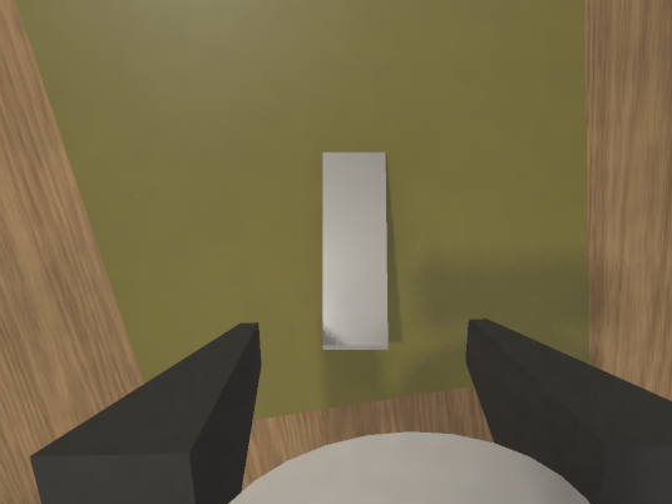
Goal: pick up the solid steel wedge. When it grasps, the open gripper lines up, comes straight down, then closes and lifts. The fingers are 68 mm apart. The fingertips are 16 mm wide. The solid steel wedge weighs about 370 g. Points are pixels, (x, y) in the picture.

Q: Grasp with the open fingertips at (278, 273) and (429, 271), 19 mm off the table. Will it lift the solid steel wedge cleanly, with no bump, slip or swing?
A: Yes
